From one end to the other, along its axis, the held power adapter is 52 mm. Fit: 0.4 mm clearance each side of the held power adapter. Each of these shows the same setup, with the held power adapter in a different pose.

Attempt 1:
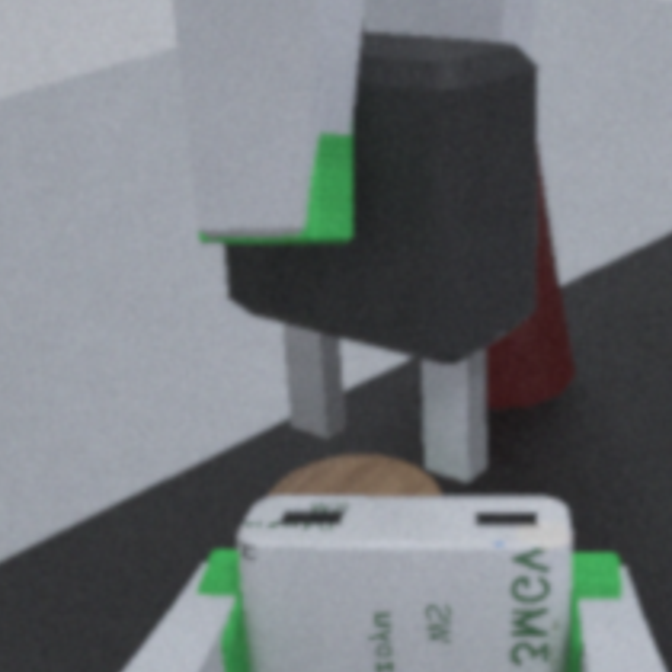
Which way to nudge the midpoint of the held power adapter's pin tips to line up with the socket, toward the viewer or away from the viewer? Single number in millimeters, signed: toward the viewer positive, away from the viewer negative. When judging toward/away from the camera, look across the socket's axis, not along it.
+20.6

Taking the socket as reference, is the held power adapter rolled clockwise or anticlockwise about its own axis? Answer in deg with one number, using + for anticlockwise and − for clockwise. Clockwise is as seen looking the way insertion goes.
-31

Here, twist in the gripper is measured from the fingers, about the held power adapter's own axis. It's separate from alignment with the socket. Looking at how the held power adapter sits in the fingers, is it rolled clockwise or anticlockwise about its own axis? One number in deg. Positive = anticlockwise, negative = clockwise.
+1

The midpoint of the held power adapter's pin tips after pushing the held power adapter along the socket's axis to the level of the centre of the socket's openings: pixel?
(384, 461)

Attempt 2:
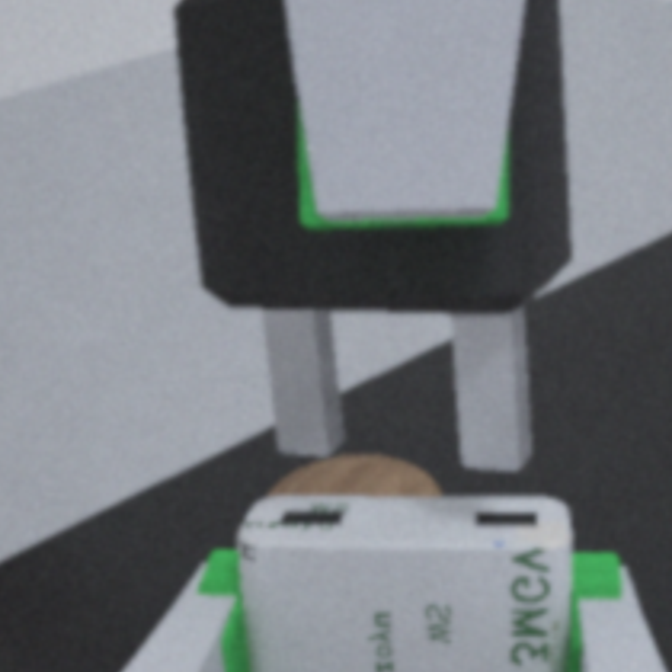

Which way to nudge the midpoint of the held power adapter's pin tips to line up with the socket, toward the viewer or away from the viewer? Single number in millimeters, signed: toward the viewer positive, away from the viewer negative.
-2.7

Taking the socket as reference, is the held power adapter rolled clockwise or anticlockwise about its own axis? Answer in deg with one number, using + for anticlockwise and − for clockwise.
-19

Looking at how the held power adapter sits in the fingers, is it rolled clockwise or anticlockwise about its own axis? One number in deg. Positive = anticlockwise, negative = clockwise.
-30

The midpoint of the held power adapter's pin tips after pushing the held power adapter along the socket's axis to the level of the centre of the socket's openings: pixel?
(403, 527)

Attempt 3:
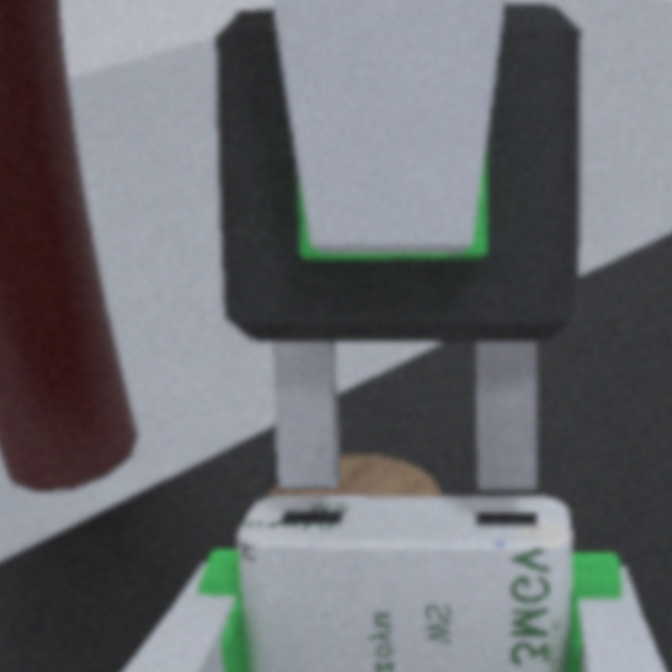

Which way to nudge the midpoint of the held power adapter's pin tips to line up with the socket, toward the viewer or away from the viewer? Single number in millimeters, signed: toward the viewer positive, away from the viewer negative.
0.0

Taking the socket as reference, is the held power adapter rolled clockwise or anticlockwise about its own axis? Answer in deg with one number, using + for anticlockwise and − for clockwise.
0

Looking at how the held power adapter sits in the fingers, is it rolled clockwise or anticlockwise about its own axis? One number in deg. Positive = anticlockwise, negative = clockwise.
0

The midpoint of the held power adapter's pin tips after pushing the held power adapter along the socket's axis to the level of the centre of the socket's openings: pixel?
(408, 518)

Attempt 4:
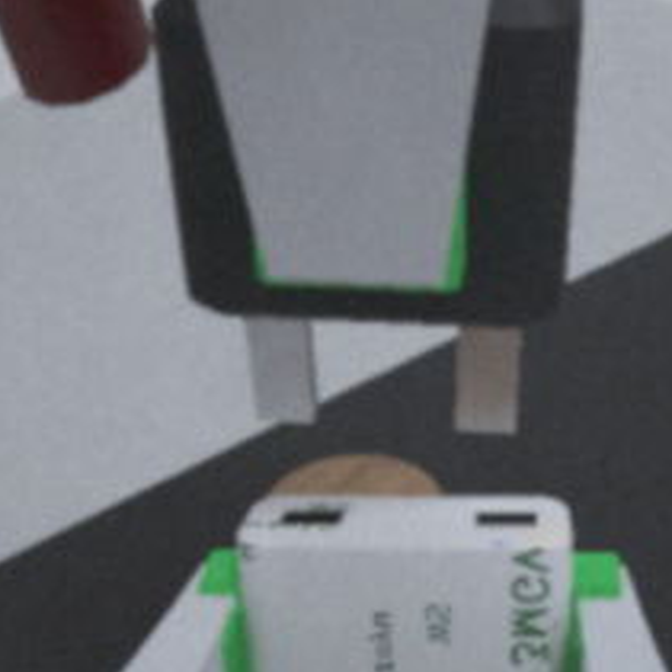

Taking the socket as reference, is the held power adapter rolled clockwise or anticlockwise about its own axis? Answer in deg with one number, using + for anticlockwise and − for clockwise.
-2

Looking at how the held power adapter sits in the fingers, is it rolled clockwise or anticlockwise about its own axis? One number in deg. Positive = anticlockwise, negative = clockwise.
0

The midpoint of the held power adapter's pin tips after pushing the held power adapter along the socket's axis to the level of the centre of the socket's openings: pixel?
(389, 518)

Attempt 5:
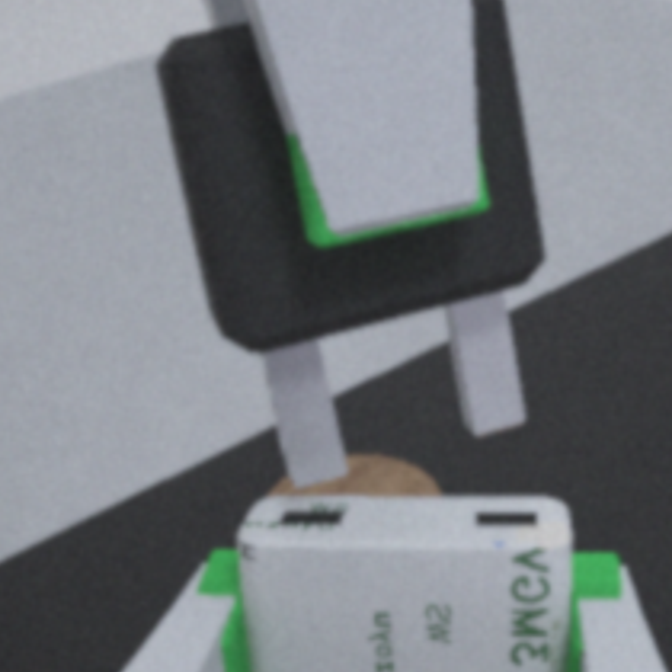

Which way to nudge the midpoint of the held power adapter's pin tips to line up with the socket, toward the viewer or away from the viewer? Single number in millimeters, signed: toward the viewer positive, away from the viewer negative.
+7.6

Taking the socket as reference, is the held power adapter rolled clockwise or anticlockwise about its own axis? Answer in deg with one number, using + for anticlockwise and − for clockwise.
+20

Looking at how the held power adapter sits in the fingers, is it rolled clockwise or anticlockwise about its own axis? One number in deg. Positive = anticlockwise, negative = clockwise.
-1

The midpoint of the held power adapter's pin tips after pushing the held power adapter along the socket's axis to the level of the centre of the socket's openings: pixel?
(409, 495)

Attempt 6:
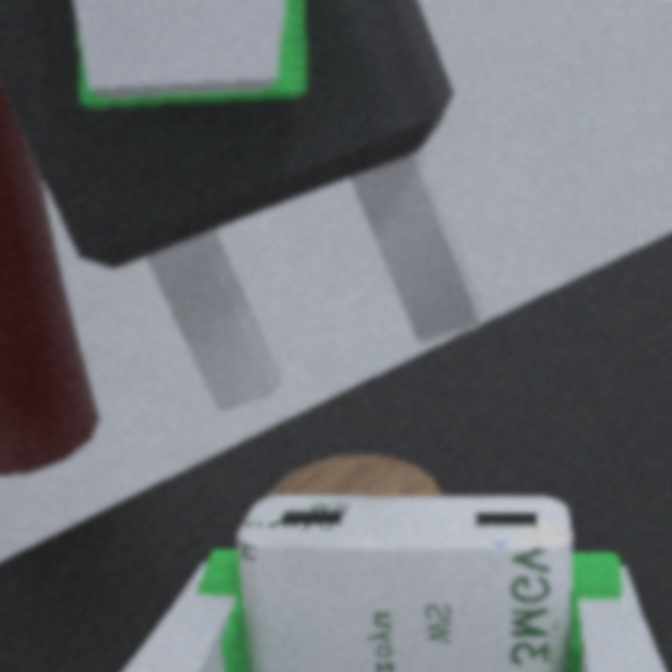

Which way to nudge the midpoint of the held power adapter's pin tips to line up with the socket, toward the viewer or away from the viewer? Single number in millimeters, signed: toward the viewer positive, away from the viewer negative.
-12.2

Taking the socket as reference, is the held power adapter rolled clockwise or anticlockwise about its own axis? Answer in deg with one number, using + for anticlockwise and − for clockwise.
-6

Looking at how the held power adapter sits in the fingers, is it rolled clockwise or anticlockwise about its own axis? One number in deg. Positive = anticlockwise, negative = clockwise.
-7

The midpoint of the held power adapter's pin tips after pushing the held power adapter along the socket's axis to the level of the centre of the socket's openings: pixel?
(357, 562)

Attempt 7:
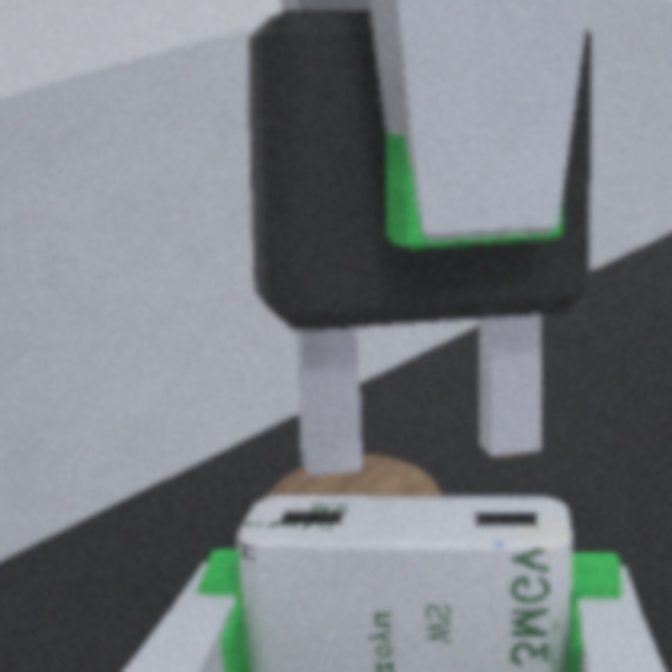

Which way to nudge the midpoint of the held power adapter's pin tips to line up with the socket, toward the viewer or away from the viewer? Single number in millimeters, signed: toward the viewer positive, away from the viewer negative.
+8.8

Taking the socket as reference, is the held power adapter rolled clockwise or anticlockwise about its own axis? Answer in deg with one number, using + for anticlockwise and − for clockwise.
+19

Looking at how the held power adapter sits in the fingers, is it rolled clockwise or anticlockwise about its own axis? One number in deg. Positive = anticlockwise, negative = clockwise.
-8

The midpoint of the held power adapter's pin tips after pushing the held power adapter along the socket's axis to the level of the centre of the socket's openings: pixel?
(423, 491)

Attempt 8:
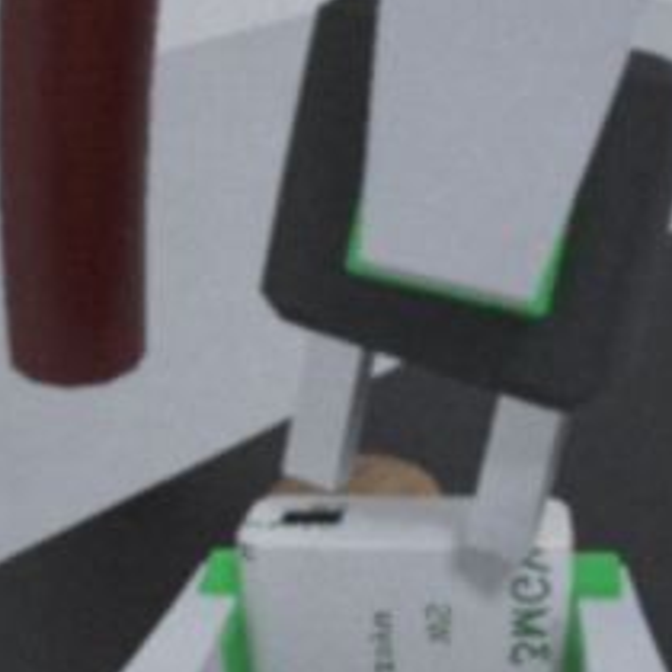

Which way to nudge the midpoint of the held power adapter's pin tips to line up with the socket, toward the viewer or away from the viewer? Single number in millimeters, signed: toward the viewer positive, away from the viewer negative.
-7.2

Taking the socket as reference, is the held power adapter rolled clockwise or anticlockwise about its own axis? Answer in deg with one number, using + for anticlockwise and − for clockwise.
-21

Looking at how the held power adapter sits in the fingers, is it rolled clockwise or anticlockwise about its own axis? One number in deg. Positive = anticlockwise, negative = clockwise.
-17

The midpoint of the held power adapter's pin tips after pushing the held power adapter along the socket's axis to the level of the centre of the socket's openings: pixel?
(405, 542)
